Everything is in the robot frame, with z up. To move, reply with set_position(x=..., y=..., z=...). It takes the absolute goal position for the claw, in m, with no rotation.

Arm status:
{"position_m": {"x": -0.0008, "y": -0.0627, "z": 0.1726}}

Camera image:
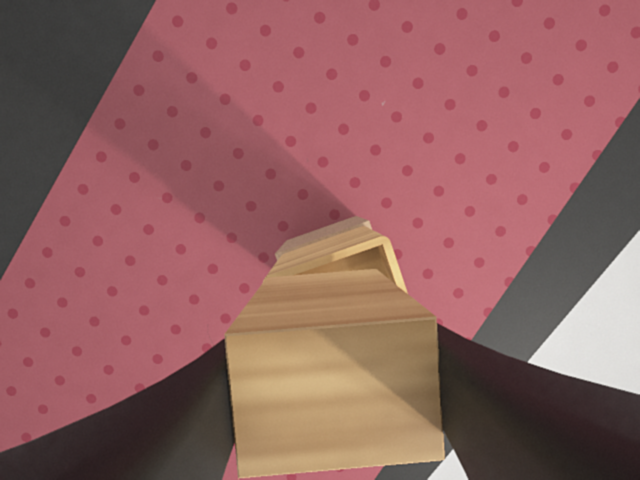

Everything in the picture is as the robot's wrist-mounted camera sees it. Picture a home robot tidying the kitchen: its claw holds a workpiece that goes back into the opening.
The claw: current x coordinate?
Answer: -0.0008 m
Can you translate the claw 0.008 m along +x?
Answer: set_position(x=0.0072, y=-0.0627, z=0.1726)
